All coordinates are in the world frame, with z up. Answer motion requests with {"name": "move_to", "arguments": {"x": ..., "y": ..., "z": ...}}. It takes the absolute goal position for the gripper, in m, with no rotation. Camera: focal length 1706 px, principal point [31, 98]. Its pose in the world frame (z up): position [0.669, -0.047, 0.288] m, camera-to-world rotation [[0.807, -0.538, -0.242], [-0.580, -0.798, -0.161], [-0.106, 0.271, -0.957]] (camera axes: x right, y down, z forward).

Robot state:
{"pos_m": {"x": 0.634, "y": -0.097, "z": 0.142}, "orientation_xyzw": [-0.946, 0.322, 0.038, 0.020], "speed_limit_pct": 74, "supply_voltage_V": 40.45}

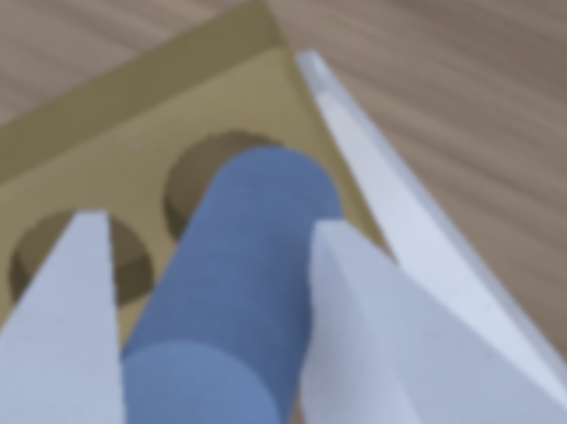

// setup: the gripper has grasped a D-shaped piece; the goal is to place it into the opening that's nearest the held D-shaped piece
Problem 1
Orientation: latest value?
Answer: [-0.946, 0.322, 0.038, 0.020]
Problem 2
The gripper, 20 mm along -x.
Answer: {"name": "move_to", "arguments": {"x": 0.614, "y": -0.097, "z": 0.142}}
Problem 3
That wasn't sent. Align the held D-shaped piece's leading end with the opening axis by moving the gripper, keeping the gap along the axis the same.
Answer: {"name": "move_to", "arguments": {"x": 0.630, "y": -0.097, "z": 0.142}}
